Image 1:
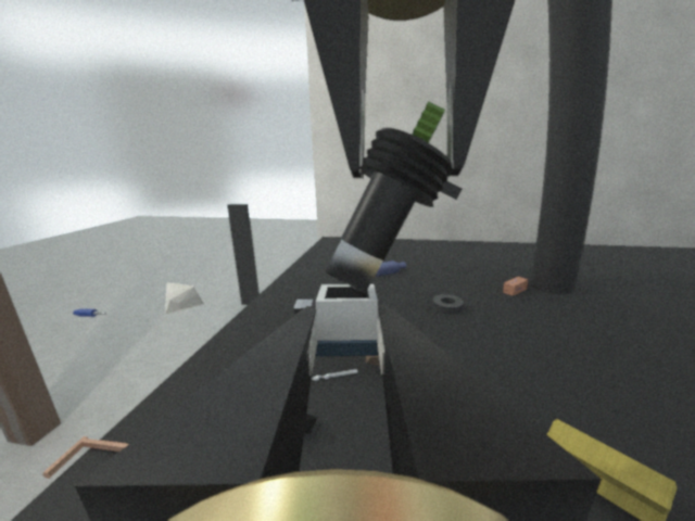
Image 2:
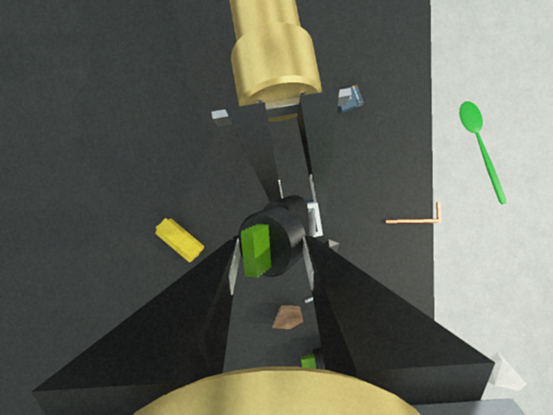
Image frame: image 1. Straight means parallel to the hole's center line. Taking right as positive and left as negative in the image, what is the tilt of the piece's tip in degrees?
-27.6°
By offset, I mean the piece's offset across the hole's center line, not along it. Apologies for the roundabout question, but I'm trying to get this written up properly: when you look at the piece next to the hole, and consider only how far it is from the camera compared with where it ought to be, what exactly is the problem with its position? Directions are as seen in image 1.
It's too close to the camera
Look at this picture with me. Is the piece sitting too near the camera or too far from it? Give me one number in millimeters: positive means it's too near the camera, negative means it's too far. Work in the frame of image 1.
+2.0 mm
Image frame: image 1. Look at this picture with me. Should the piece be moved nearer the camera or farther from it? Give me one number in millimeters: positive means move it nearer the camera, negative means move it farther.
-2.0 mm
